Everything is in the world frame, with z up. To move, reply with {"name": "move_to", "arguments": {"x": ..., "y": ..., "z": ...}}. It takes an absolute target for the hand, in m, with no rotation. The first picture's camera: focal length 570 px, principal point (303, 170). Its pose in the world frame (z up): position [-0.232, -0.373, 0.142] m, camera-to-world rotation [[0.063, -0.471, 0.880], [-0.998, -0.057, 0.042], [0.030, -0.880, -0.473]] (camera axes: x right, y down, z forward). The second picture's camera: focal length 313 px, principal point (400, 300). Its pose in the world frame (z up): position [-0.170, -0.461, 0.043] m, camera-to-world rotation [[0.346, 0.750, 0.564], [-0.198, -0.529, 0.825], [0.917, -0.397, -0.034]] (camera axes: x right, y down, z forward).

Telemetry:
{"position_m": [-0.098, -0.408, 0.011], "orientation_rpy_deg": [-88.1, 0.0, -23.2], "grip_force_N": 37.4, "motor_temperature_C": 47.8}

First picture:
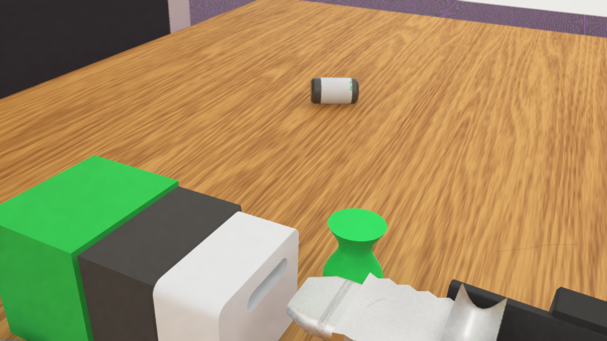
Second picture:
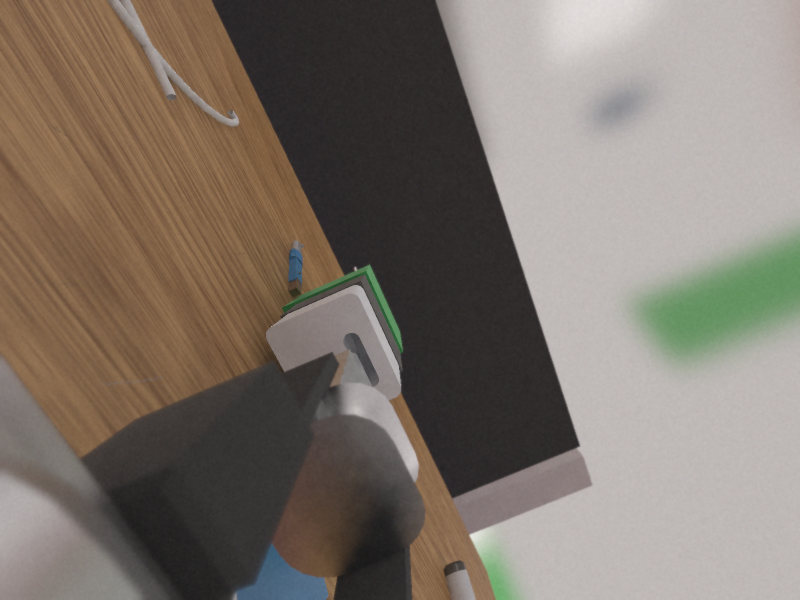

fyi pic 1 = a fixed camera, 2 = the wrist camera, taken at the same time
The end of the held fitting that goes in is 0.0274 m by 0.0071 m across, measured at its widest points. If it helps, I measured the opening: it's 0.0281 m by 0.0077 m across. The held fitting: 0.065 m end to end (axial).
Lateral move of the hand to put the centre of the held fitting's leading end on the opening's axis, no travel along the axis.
{"name": "move_to", "arguments": {"x": -0.098, "y": -0.408, "z": 0.011}}
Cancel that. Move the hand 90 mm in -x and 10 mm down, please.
{"name": "move_to", "arguments": {"x": -0.188, "y": -0.408, "z": 0.001}}
